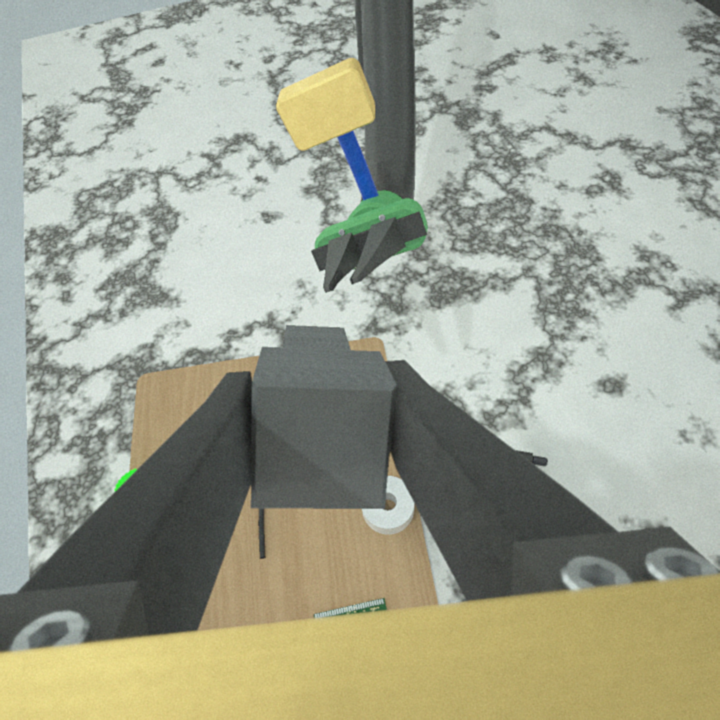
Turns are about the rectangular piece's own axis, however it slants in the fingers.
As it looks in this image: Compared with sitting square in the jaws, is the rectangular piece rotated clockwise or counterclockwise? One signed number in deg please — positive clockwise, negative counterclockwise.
+7

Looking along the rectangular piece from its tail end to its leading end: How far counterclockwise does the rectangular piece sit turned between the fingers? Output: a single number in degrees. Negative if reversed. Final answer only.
-7

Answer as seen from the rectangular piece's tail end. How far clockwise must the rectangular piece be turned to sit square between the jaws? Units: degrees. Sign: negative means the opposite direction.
-7

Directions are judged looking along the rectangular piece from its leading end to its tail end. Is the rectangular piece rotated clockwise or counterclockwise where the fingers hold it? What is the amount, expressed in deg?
7° counterclockwise
